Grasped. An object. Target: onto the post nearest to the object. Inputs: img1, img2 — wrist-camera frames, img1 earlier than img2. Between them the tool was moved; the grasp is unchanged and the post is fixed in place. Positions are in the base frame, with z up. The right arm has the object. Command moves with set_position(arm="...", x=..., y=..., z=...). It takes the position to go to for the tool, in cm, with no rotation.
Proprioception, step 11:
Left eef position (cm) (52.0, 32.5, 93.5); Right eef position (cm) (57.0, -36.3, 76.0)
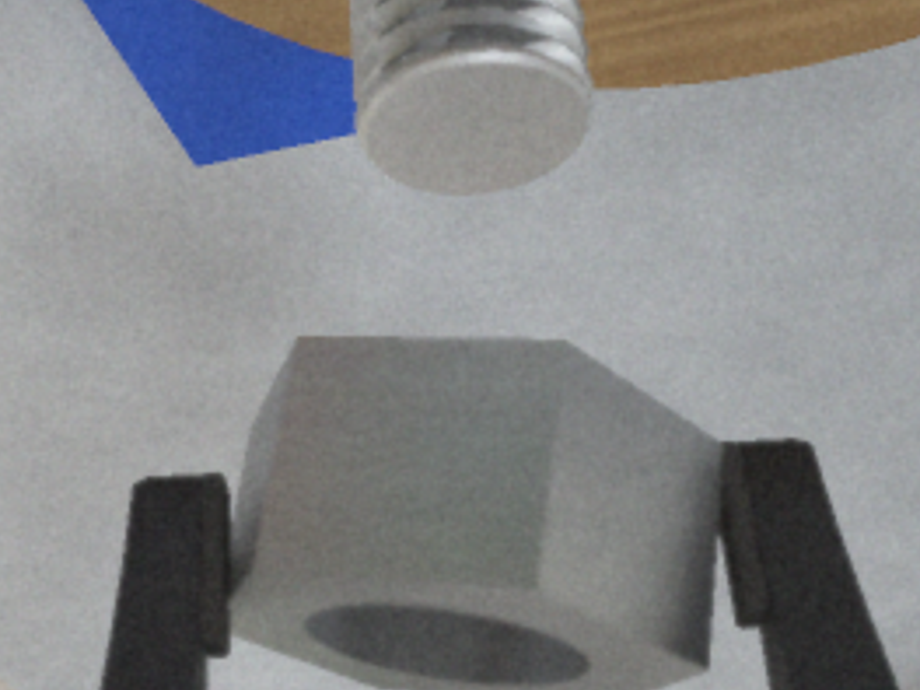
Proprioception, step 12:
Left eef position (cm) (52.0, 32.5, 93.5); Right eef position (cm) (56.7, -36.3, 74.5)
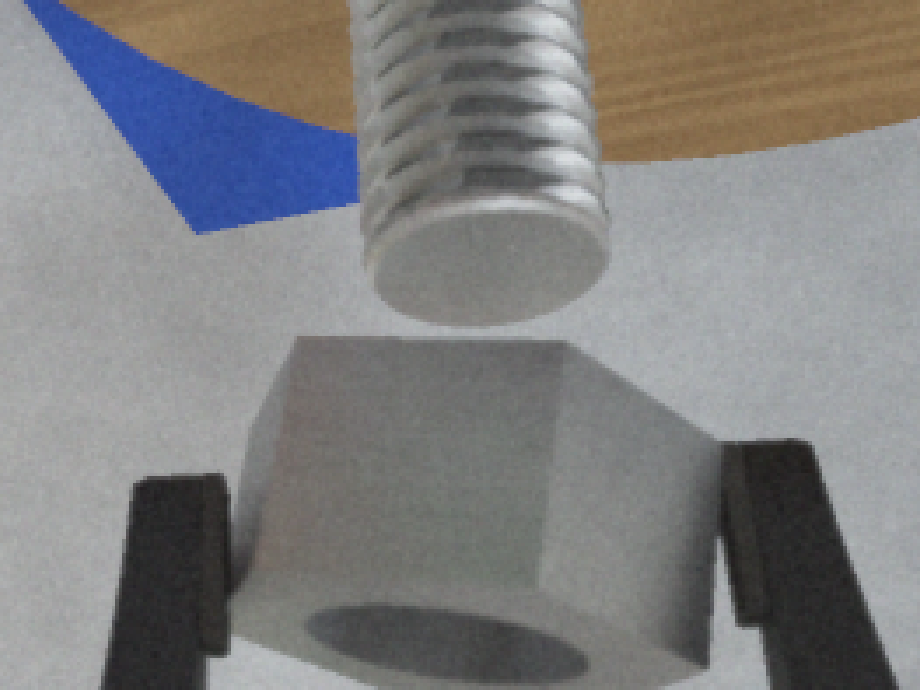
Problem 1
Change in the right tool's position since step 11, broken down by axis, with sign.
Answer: (-0.3, 0.0, -1.5)

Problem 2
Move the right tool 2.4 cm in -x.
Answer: set_position(arm="right", x=54.3, y=-36.3, z=74.5)
